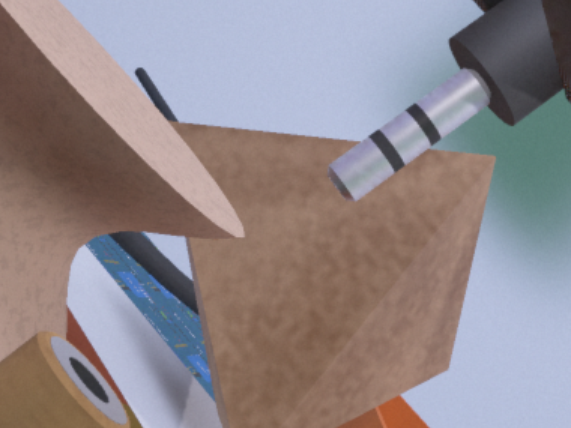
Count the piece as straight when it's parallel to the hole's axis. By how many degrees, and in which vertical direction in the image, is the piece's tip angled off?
3° up
